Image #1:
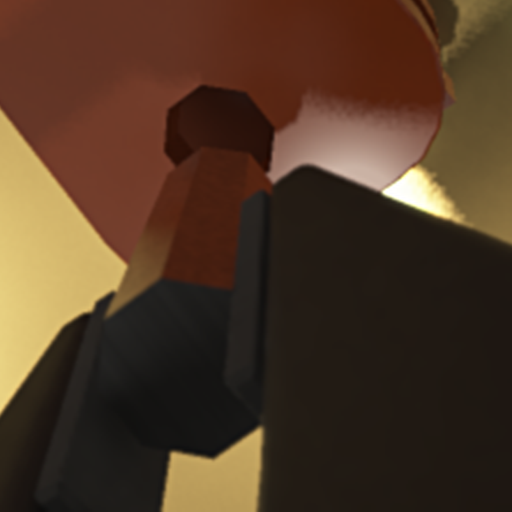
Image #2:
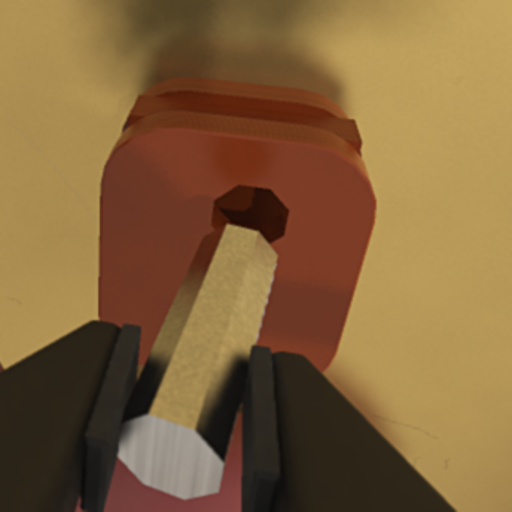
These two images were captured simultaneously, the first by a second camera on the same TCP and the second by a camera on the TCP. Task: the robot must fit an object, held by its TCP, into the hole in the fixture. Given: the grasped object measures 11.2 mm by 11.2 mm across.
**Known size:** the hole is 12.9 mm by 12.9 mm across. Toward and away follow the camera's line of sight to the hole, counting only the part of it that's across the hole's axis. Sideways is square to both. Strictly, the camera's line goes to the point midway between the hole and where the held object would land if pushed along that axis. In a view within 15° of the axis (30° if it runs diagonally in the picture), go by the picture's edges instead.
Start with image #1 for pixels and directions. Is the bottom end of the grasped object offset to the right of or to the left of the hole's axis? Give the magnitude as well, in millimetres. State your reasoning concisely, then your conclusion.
Tip at (220, 204), hole at (218, 140)
Gap along the axis ≈ 15.4 mm
Pushed straight in, it lands at (245, 151)
Its miss has a component of 29.5 px to the right
Scale that way ≈ 8.66 px/mm
Offset = 29.5 / 8.66 = 3.4 mm
=> right, 3.4 mm

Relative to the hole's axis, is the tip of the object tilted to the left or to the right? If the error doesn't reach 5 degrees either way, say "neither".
neither

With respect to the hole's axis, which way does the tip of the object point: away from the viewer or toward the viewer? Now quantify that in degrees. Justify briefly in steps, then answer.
If it were straight, the object would be seen about 26° from end-on
It's seen about 18° from end-on
Its rear end leans 26 - 18 = 8° toward the viewer, so its tip points away from the viewer
=> away, 8 degrees
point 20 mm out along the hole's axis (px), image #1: (177, 209)
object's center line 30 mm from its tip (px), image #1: (193, 336)
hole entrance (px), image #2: (249, 218)
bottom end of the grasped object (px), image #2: (237, 258)
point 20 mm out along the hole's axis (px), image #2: (247, 295)
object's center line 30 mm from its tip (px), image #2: (180, 420)
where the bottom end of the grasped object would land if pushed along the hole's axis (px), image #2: (240, 202)

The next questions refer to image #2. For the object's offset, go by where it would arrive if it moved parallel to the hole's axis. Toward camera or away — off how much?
3.1 mm toward the camera.

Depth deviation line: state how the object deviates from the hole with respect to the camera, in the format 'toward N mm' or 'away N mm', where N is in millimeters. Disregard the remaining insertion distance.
toward 3.1 mm
